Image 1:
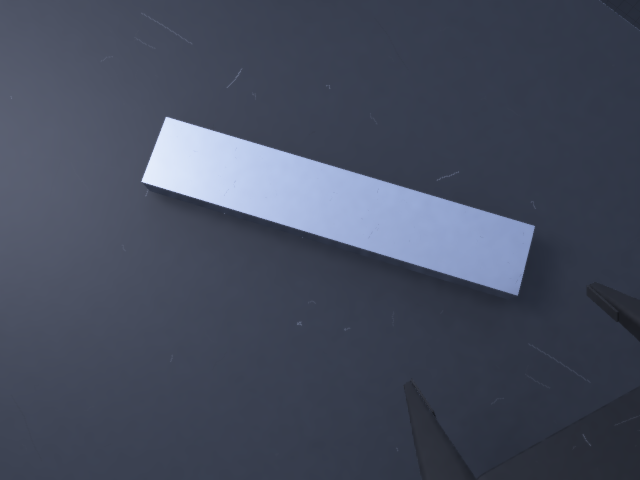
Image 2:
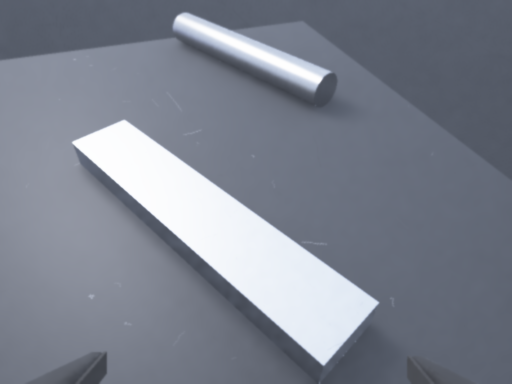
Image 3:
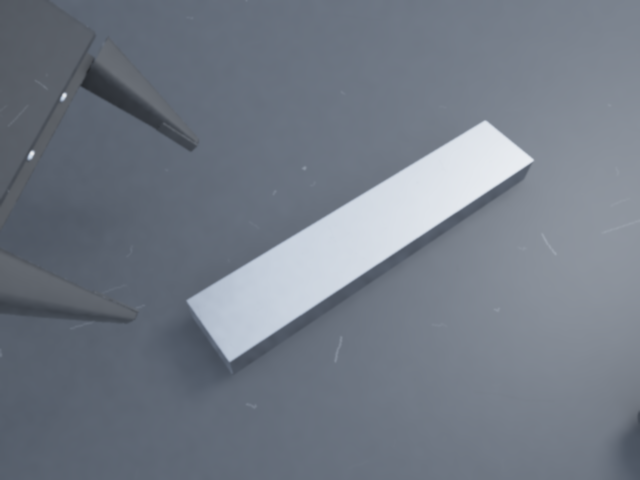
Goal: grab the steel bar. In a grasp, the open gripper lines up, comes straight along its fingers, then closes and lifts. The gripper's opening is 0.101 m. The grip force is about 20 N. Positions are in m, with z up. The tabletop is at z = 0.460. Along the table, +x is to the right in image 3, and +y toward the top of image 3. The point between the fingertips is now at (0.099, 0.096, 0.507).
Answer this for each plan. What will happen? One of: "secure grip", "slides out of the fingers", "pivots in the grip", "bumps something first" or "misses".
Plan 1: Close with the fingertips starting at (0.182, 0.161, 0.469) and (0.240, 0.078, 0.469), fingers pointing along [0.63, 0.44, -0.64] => secure grip
